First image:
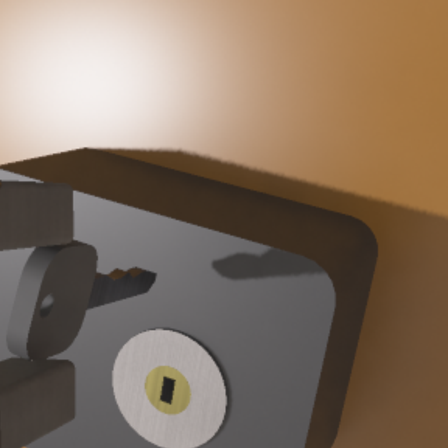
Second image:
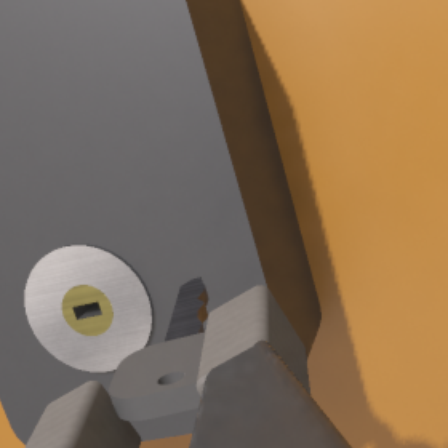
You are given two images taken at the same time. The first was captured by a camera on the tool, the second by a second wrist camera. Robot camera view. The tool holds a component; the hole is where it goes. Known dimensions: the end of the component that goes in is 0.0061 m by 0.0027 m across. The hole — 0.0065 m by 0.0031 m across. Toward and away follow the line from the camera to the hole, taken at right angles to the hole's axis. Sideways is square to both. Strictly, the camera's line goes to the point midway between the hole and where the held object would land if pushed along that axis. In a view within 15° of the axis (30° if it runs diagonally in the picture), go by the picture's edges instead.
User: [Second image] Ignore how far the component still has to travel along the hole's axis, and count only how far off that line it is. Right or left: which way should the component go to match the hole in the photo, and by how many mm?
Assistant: Left, 29 mm
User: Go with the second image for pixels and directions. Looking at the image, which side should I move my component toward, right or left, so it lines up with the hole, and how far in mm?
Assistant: Left, 29 mm
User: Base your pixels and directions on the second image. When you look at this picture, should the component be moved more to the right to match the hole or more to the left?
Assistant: left
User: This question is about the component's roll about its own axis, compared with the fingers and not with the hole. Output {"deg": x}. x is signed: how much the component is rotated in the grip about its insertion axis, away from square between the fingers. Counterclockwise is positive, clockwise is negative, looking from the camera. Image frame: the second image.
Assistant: {"deg": -16.4}
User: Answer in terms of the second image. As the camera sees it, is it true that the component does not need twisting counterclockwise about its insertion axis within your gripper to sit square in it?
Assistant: No
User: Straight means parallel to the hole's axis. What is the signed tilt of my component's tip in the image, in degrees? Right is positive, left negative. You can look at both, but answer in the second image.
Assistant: -11.3°
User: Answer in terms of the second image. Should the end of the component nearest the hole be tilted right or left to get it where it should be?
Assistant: right
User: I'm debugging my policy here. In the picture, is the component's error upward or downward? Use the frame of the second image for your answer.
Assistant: Upward
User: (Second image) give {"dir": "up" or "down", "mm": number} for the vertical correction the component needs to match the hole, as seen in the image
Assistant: {"dir": "down", "mm": 12}
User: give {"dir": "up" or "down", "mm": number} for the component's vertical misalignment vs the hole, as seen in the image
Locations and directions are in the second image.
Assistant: {"dir": "up", "mm": 12}
